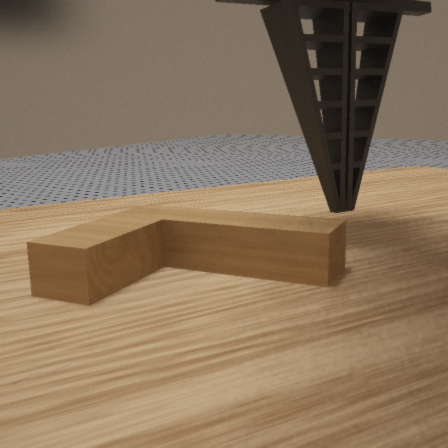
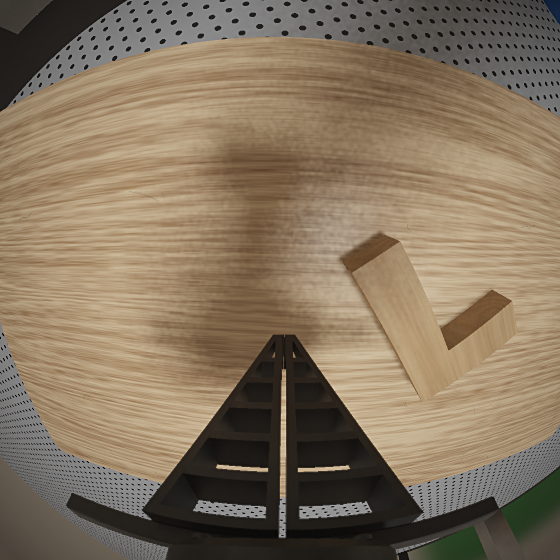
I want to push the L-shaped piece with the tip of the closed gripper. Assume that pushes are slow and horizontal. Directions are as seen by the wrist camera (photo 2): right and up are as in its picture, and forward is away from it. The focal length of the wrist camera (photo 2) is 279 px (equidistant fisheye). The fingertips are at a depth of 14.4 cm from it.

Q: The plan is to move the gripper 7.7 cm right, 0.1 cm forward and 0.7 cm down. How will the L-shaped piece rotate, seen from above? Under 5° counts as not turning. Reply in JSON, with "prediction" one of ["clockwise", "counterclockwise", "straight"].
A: {"prediction": "straight"}
